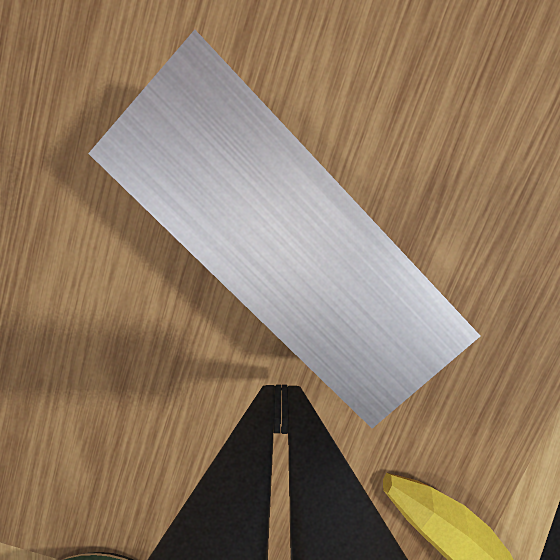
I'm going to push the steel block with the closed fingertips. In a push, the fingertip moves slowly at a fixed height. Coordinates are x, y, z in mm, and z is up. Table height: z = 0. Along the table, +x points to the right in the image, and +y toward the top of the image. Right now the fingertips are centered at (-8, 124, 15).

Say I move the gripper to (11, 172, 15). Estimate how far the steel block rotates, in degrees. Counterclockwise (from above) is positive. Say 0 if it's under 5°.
27

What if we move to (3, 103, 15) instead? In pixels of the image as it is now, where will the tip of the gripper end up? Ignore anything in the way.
(306, 434)

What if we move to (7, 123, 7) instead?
(314, 384)

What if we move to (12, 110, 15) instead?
(327, 420)

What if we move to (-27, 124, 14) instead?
(239, 389)
